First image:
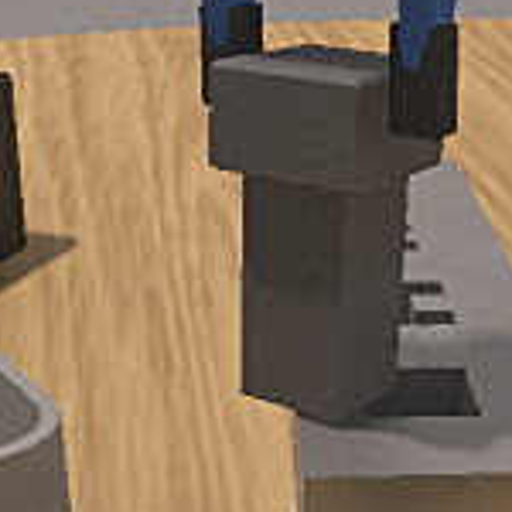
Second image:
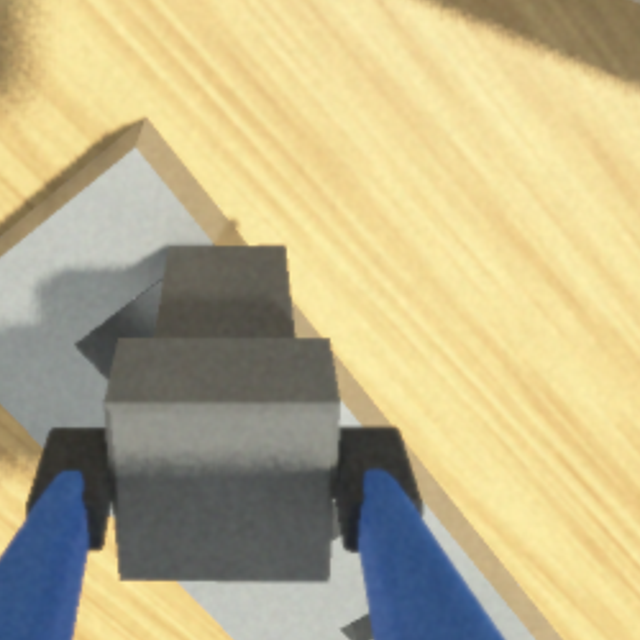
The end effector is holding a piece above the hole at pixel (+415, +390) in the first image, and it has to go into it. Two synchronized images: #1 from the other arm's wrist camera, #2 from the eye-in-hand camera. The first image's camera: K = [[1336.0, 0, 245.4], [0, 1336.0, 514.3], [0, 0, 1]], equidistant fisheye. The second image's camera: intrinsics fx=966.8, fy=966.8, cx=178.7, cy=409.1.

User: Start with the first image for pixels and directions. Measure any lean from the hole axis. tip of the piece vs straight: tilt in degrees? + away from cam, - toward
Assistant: -2°
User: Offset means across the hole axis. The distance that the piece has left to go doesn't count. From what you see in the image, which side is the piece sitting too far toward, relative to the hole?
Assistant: The left
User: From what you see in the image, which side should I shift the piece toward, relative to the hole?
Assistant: The right
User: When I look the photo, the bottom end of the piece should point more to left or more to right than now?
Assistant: right
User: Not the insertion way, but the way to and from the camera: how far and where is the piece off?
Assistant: 2.6 mm too close to the camera
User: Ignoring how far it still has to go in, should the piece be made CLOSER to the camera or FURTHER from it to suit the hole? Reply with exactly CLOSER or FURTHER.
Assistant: FURTHER
